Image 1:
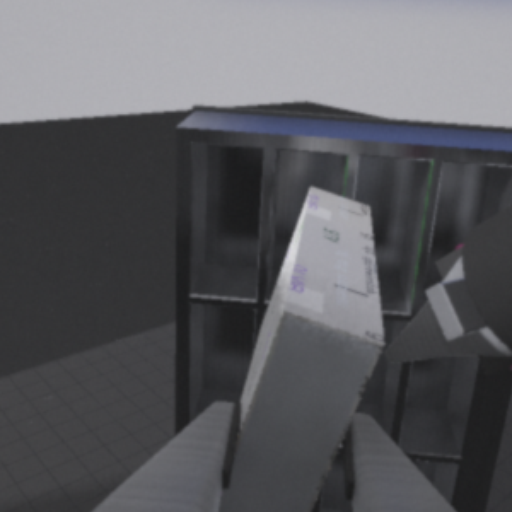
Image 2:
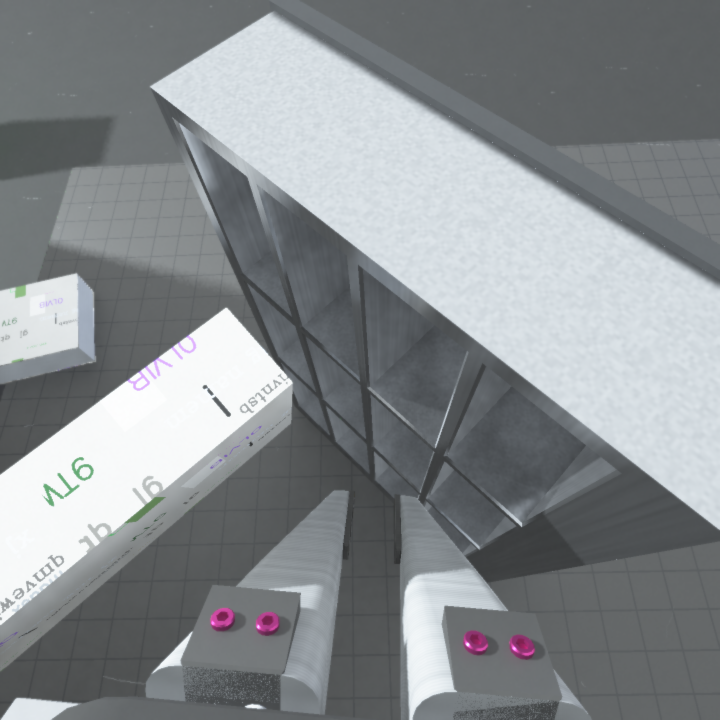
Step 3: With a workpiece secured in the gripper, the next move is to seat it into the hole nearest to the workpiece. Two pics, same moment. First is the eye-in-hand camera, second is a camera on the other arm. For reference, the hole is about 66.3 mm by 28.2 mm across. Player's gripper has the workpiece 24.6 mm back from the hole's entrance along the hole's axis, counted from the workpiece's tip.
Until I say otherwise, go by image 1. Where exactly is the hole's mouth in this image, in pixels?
[304, 231]

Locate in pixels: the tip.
[313, 269]

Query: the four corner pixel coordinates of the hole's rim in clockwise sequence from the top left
[275, 149], [347, 155], [331, 306], [266, 301]

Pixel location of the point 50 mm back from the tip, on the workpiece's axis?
[304, 330]

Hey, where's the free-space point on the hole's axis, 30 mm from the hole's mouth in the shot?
[302, 258]

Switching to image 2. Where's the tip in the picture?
[265, 376]

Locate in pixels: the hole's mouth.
[317, 300]

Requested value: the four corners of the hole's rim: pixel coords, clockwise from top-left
[259, 187], [344, 255], [358, 379], [301, 327]

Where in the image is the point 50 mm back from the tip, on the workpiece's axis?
[107, 504]

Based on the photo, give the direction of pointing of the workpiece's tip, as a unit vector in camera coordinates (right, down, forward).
[0.73, -0.62, 0.28]

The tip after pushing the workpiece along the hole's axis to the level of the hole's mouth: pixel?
[329, 320]

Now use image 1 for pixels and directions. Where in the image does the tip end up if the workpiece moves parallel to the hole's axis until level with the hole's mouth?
[313, 246]

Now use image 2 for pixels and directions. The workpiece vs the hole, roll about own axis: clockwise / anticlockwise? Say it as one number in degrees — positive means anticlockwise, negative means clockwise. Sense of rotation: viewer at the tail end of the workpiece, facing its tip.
-14

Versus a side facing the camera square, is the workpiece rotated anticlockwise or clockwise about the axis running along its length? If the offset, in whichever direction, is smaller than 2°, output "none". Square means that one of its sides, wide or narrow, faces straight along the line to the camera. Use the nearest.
Anticlockwise

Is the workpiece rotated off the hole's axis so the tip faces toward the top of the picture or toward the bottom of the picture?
Down

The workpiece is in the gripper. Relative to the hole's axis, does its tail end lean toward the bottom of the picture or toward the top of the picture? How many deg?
Up, 2°

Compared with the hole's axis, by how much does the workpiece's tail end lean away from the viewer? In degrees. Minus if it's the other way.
1

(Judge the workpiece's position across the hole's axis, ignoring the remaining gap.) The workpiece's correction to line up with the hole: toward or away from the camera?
Toward

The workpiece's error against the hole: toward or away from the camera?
Away

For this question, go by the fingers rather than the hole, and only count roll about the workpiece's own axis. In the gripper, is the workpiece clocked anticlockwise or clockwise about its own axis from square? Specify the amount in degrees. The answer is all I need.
Clockwise, 14°
